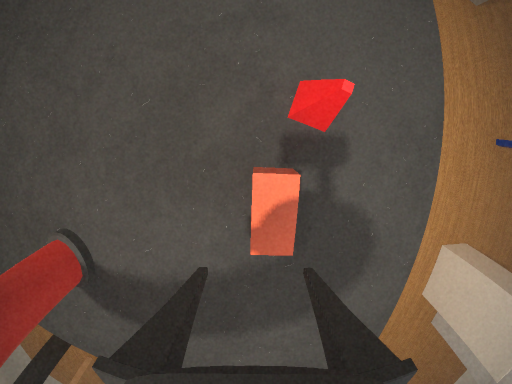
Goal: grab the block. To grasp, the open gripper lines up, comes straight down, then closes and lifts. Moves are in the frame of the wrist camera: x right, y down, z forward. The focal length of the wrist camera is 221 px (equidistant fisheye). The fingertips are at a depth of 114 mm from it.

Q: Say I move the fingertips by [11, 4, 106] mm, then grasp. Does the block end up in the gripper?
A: Yes.
